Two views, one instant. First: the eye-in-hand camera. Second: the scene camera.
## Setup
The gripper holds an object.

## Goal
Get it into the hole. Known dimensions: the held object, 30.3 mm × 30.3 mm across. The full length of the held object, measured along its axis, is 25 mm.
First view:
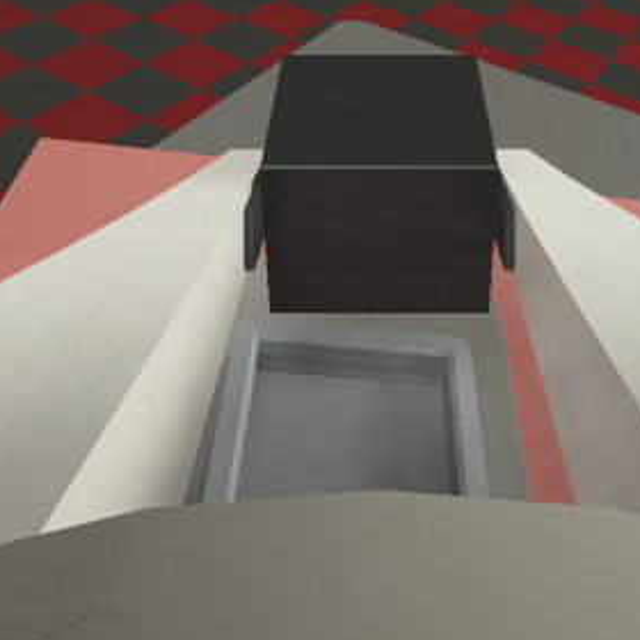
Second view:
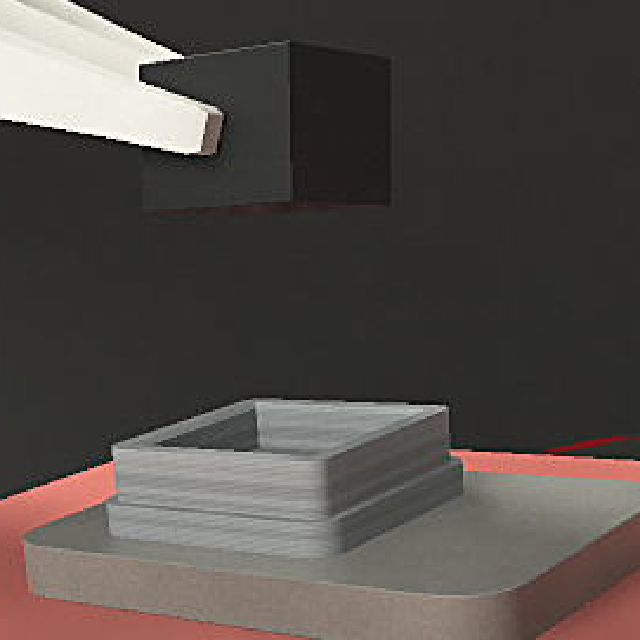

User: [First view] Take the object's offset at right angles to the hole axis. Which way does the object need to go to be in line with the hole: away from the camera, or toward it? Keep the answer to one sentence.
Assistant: It needs to go toward the camera.

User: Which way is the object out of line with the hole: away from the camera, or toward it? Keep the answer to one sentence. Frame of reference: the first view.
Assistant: It is out of line away from the camera.

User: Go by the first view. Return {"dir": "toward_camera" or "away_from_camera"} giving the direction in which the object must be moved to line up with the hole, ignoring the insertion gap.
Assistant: {"dir": "toward_camera"}

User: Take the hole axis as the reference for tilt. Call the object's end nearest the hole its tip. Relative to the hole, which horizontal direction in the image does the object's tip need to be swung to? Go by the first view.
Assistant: Left

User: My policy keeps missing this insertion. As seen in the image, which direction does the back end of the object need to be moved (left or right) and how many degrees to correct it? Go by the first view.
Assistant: Right, 7 degrees

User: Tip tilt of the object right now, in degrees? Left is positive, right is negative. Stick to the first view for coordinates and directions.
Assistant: -7°

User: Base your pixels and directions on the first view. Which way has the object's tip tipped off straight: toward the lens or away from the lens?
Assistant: Away from the lens, by 2°.

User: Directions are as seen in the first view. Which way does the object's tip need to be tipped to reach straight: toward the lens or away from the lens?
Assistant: Toward the lens, by 2°.

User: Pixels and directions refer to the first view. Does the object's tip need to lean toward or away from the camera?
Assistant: It needs to lean toward the camera.
